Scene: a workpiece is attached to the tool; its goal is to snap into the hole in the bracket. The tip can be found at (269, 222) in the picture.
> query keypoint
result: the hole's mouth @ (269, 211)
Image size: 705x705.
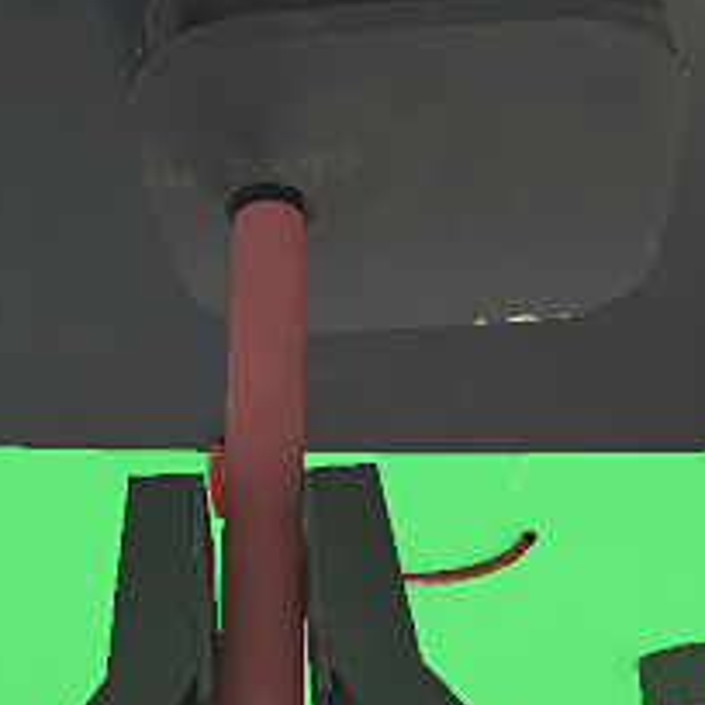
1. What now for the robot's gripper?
It's lined up and straight, so push it straight in.
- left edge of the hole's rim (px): (232, 210)
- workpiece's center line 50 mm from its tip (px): (261, 593)
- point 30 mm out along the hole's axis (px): (264, 415)
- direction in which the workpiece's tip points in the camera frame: [0.00, -0.86, 0.51]
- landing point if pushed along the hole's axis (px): (270, 211)
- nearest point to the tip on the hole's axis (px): (269, 222)
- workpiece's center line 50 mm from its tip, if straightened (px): (261, 594)
